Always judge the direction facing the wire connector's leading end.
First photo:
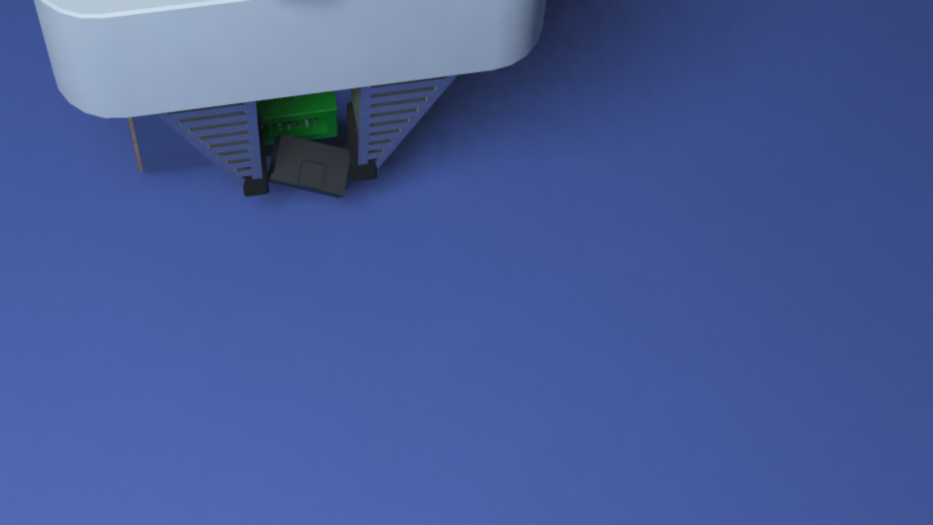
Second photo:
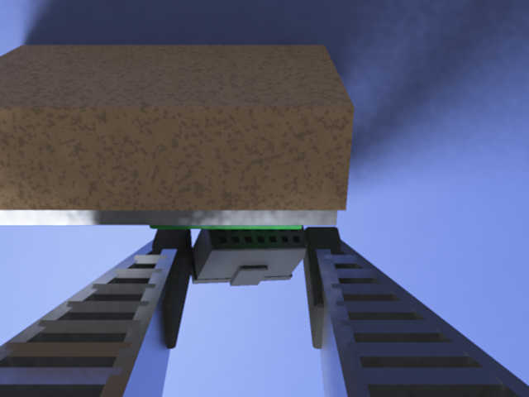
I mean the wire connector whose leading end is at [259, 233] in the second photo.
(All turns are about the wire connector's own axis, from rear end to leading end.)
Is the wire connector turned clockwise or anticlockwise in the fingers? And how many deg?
anticlockwise, 13°
